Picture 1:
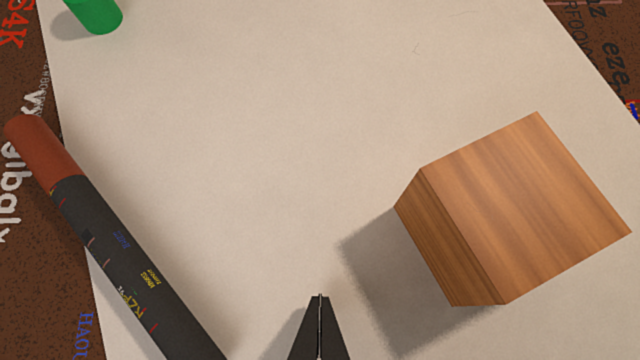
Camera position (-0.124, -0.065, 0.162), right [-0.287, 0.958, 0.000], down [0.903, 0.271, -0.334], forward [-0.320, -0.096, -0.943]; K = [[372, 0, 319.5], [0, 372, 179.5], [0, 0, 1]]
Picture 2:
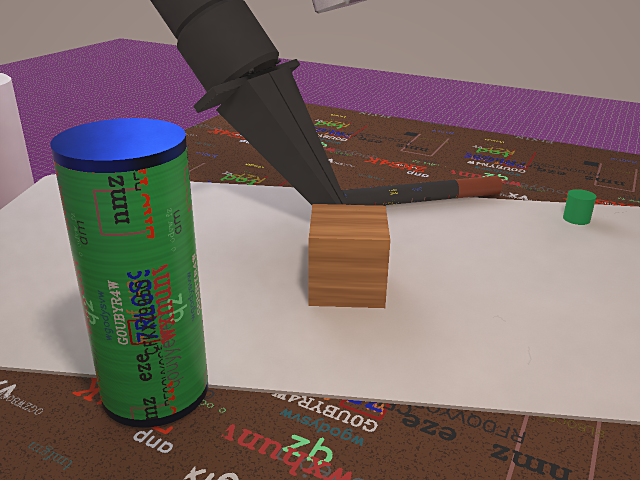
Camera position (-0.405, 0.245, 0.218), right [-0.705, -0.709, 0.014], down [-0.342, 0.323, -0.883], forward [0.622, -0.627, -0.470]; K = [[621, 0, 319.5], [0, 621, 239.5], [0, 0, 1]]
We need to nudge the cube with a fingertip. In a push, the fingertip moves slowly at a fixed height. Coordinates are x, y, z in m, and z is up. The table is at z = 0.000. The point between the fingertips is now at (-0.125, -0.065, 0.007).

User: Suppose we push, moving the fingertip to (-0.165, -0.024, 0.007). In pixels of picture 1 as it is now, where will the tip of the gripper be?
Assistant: (443, 241)

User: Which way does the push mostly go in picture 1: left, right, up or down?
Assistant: right

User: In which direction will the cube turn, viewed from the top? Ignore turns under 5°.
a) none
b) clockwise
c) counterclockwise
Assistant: a

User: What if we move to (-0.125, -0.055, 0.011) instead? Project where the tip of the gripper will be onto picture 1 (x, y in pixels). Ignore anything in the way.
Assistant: (345, 315)
